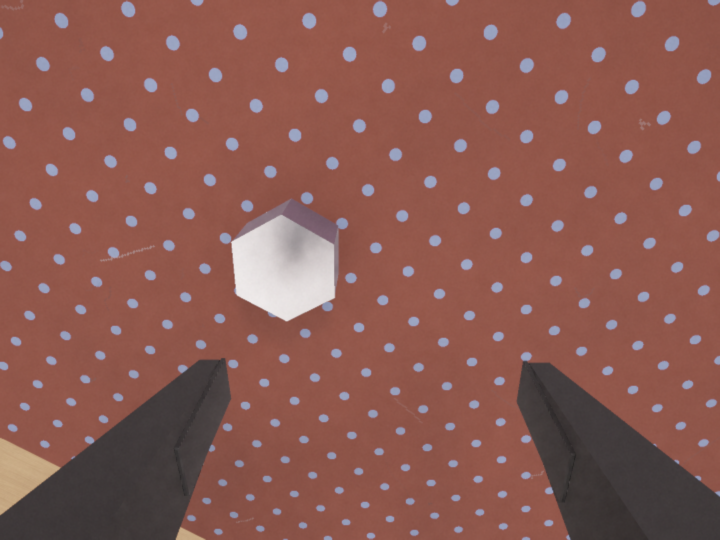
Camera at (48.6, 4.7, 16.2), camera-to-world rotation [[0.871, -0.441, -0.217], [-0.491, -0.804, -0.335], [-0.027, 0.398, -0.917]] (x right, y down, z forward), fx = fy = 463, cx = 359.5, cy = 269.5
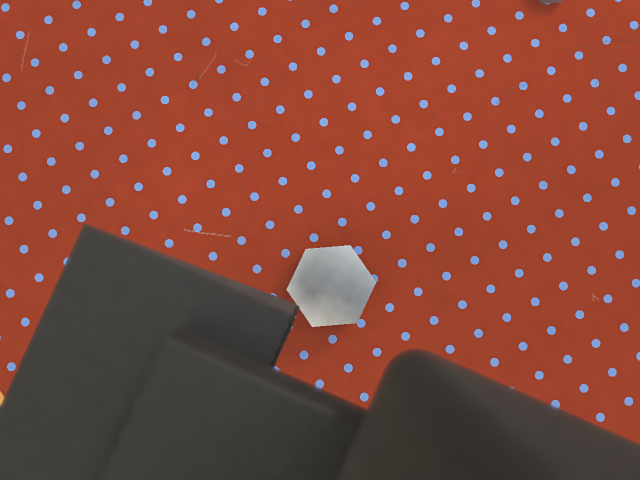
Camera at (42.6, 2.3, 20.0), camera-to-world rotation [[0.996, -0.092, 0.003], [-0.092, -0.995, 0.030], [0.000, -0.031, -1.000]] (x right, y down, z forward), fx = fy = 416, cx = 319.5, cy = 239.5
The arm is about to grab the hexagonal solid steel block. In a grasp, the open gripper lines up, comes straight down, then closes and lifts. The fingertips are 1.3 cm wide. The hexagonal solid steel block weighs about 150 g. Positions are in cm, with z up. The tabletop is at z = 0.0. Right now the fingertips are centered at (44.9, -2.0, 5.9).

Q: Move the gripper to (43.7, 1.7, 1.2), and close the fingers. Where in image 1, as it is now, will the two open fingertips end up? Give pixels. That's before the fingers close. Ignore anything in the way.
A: (177, 230) and (405, 231)

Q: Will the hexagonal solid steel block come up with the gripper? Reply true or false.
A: true
